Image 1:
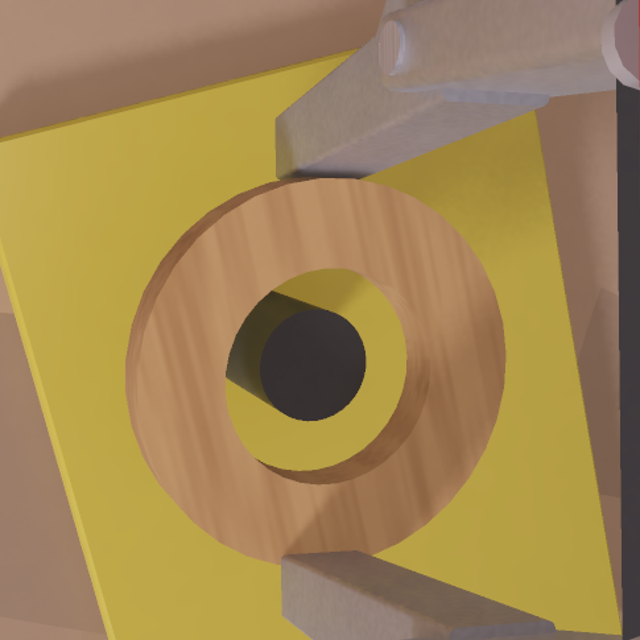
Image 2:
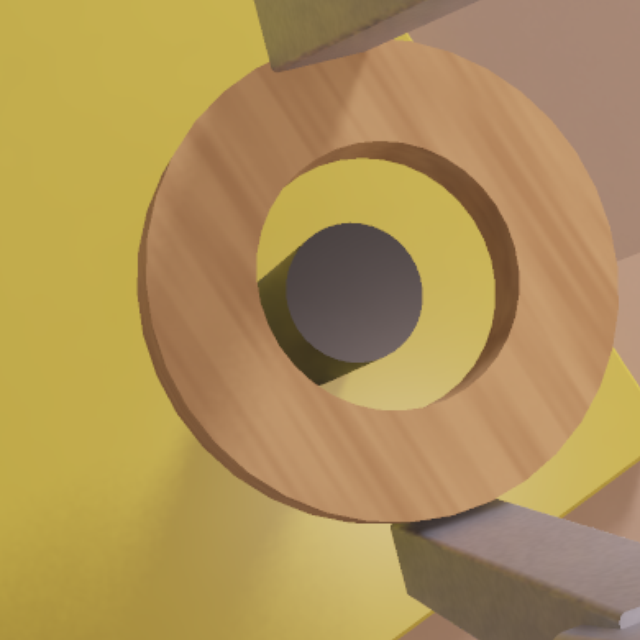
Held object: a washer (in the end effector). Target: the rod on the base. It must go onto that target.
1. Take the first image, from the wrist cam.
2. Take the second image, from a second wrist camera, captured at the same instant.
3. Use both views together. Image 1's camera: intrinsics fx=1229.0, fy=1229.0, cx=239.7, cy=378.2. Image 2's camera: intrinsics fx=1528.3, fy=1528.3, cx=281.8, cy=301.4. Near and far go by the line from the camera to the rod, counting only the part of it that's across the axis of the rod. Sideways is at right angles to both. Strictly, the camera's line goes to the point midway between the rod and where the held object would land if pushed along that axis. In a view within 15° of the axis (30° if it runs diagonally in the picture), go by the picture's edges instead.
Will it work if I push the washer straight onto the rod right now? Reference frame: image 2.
Yes. It's lined up and straight, so guide it straight on.
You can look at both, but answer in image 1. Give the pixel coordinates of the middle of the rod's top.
[313, 365]
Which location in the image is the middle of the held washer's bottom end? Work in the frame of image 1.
[310, 368]
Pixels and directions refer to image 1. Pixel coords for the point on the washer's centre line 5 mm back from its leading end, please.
[325, 375]
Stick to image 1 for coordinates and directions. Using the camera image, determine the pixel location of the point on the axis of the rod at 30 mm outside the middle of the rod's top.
[421, 417]
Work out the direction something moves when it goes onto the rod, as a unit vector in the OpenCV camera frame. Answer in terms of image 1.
[-0.30, -0.18, 0.93]
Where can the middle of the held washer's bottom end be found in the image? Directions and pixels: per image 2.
[371, 285]
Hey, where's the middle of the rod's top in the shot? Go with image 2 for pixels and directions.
[355, 292]
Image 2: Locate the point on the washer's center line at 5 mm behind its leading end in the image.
[386, 276]
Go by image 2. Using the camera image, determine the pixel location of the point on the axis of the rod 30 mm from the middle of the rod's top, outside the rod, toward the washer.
[456, 228]
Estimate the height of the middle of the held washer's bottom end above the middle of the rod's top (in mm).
2
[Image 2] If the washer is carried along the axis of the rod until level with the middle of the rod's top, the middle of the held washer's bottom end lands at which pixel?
[365, 289]
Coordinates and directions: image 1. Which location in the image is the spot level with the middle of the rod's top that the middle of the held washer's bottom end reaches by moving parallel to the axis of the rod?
[304, 365]
